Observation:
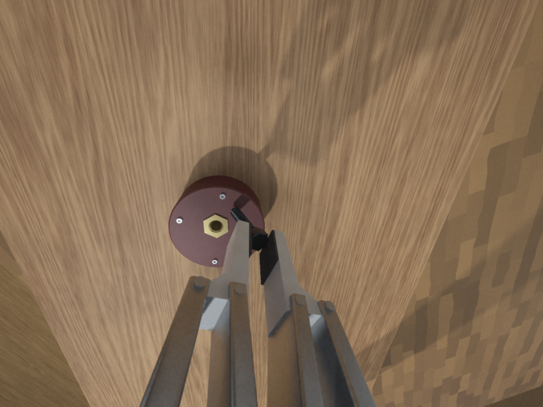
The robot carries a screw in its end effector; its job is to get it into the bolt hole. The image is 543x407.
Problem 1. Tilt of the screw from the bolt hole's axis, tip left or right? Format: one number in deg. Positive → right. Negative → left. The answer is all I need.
-19

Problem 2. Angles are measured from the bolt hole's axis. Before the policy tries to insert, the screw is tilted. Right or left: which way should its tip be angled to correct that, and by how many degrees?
Right, 19 degrees

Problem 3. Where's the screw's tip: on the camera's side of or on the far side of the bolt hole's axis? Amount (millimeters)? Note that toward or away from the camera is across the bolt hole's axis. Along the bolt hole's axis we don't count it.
Camera's side, 16 mm

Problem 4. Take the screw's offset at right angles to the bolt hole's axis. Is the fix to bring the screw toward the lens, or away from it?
Away from the lens, 16 mm.

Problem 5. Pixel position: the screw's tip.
(235, 211)

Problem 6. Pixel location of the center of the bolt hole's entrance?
(216, 226)

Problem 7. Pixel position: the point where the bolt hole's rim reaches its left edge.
(210, 226)

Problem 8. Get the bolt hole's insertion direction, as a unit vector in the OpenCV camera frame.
[-0.15, -0.40, 0.91]

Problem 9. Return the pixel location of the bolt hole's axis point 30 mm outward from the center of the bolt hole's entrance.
(211, 248)

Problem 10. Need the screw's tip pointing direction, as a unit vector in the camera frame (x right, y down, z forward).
[-0.46, -0.38, 0.80]

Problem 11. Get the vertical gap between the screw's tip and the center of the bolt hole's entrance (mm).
3 mm

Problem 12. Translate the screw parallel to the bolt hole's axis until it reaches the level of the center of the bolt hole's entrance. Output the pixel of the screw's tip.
(235, 210)

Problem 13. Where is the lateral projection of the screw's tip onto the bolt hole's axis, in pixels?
(215, 228)
